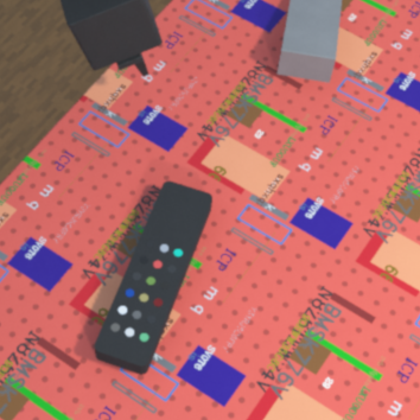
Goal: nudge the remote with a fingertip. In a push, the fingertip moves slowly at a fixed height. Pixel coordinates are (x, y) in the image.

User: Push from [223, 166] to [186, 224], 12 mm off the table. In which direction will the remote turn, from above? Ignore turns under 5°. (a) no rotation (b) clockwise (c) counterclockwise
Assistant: a
